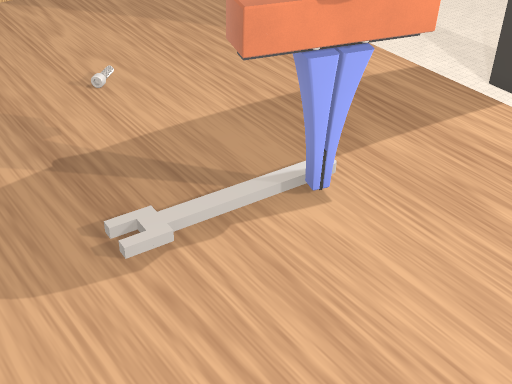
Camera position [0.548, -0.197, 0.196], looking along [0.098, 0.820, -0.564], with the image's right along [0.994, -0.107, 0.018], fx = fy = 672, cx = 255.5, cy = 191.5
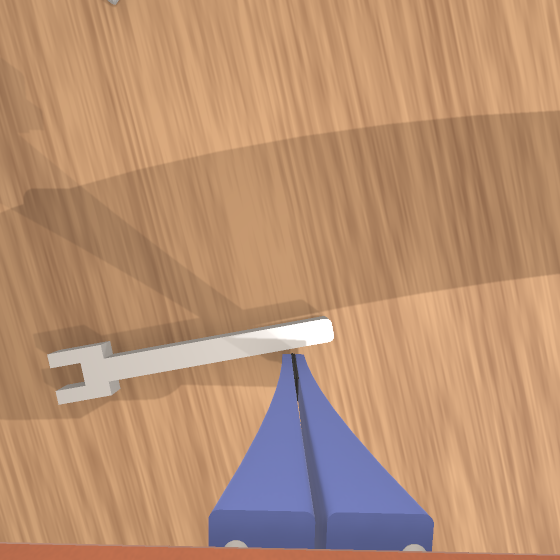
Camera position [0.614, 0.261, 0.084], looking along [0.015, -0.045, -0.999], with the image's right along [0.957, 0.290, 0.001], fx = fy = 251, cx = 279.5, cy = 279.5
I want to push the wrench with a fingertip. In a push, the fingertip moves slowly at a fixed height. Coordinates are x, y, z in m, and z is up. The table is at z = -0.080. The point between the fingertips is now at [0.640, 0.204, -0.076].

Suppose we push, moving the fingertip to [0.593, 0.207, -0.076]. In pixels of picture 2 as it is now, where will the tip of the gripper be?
[224, 338]

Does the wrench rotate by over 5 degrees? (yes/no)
yes
